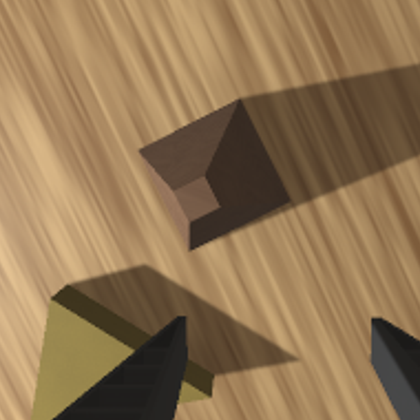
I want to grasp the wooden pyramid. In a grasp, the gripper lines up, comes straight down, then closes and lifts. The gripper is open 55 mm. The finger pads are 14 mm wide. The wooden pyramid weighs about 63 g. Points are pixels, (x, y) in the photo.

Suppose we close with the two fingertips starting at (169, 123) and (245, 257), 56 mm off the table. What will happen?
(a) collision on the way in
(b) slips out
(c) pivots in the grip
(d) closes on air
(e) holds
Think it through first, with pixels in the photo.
Way in: clear.
The fingers overlap it by 34 mm from their tips.
Width at the pads: 26 mm
Once gripped, the pads press on it about 15° from head-on.
Weight: about 63 g
Center of mass: (210, 180), 0 mm horizontally from the middle of where it's gripped
The pads can hold that.
Answer: e
